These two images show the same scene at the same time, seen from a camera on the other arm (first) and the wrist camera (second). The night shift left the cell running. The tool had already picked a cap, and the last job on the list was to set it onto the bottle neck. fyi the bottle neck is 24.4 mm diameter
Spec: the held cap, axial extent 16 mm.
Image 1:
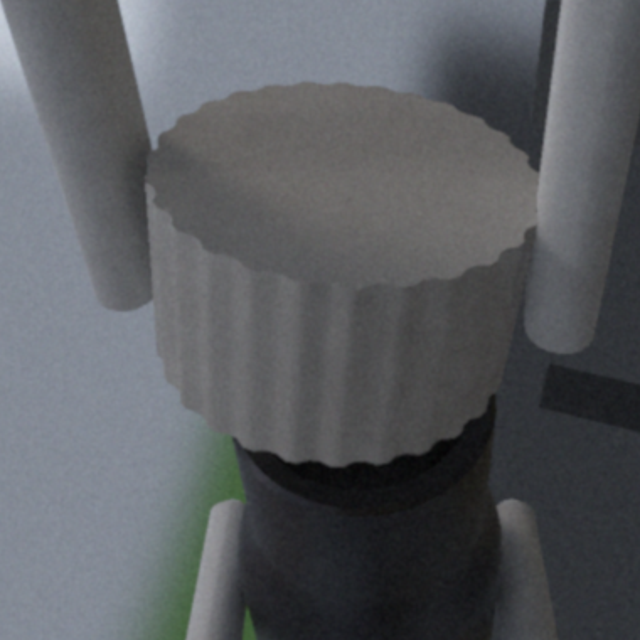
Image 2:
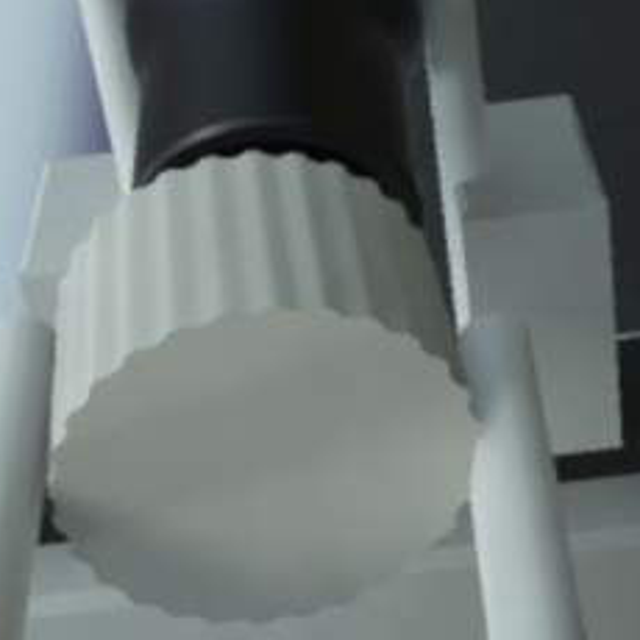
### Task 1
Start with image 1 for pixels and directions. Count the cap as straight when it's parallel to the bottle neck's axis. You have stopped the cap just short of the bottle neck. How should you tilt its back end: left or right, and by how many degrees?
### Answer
Left, 7.2°

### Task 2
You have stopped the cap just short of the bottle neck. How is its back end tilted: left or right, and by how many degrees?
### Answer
Right, 7.2°

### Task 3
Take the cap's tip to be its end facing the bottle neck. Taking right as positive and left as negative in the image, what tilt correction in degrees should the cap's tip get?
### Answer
7.2°

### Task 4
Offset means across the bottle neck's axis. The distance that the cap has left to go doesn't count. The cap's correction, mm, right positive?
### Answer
2 mm

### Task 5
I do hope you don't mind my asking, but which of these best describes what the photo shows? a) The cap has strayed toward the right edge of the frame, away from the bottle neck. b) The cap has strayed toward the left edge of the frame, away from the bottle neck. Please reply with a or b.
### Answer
b

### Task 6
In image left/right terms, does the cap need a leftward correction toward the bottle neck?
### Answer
No

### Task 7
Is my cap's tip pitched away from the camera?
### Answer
No.
